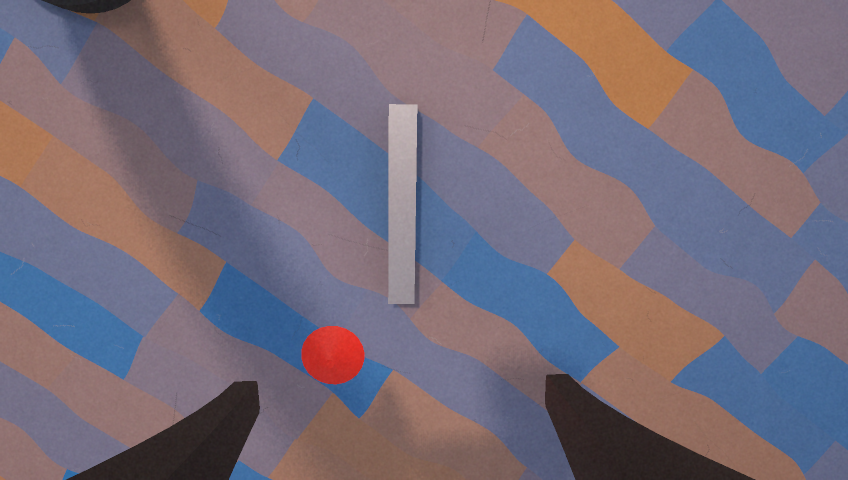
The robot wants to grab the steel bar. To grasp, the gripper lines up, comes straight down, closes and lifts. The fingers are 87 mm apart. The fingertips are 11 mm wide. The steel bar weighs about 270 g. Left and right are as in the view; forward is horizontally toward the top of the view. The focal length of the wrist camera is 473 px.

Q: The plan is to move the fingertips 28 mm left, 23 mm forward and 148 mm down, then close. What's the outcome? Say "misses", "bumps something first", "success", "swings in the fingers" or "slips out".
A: misses

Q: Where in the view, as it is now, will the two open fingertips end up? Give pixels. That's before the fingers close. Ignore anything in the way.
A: (288, 230) and (433, 228)

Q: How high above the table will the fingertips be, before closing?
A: 24 mm

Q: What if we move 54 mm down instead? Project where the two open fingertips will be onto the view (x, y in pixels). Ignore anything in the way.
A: (300, 326) and (509, 322)

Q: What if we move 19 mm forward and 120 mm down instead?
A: (326, 246) and (486, 243)

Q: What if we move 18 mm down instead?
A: (276, 367) and (530, 361)

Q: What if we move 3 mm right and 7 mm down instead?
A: (274, 384) and (548, 378)

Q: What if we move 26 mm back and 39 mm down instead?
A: (295, 404) and (514, 399)

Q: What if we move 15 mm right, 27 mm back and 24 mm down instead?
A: (327, 426) and (564, 420)

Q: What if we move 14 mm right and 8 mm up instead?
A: (297, 409) and (599, 402)
